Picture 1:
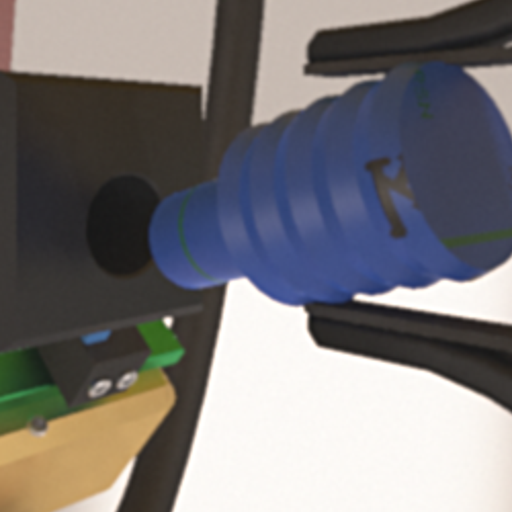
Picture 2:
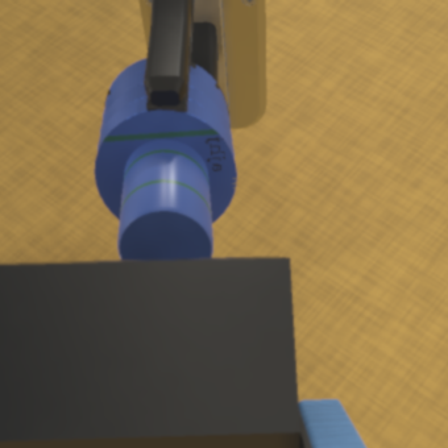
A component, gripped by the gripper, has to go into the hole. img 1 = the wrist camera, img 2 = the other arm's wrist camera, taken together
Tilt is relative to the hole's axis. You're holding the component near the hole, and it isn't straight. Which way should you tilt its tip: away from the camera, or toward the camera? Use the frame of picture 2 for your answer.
away

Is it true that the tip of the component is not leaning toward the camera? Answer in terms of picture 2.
No

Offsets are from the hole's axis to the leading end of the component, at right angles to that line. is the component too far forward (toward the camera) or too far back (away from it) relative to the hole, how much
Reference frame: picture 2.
too far forward, 1.6 mm

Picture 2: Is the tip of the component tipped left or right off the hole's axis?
right

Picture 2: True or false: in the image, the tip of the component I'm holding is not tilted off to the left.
True
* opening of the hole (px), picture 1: (129,225)
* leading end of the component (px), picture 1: (187,240)
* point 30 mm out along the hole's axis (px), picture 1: (261,240)
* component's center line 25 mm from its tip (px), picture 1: (298,209)
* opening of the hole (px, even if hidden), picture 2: (158,326)
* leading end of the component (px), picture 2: (165,250)
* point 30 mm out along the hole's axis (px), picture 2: (167,183)
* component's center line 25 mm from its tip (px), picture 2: (166,173)
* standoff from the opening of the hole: 13.7 mm
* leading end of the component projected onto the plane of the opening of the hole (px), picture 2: (161,320)
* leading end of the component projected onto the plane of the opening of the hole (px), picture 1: (132,233)

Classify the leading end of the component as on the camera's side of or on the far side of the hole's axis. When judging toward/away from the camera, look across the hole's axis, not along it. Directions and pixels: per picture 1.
far side
